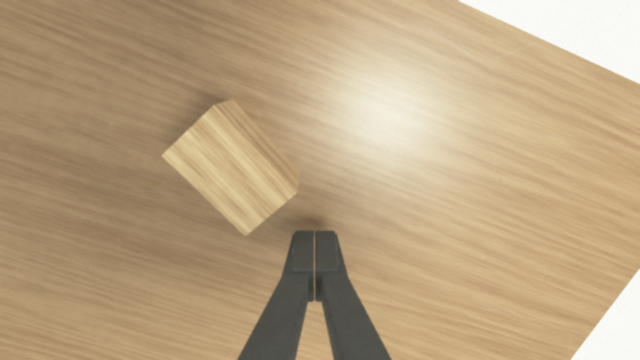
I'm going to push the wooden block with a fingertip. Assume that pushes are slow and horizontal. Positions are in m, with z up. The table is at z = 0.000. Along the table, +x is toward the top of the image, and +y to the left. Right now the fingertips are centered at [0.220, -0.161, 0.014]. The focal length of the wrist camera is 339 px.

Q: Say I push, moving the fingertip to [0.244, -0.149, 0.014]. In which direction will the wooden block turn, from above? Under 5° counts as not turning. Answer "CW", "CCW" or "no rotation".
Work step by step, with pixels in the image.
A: The push goes from [314, 244] to [279, 183].
In the image, it goes mostly up.
The center of mass is at [238, 164].
The push's line passes right of the center of mass.
Pushing up, right of the center of mass, turns it counterclockwise.
Answer: CCW
